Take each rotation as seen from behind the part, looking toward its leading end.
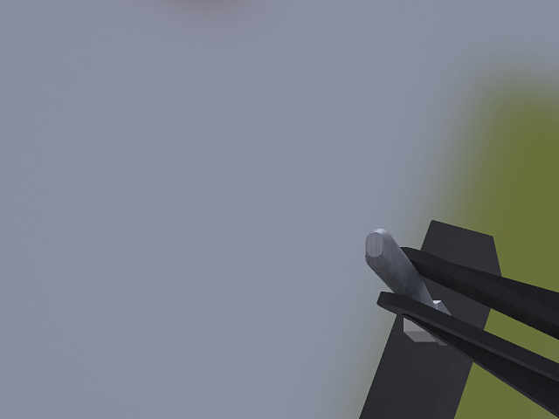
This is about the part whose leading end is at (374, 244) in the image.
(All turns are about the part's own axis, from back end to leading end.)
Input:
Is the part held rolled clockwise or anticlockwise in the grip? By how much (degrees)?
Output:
18° clockwise
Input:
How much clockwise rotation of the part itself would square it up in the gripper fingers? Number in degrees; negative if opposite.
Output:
-18
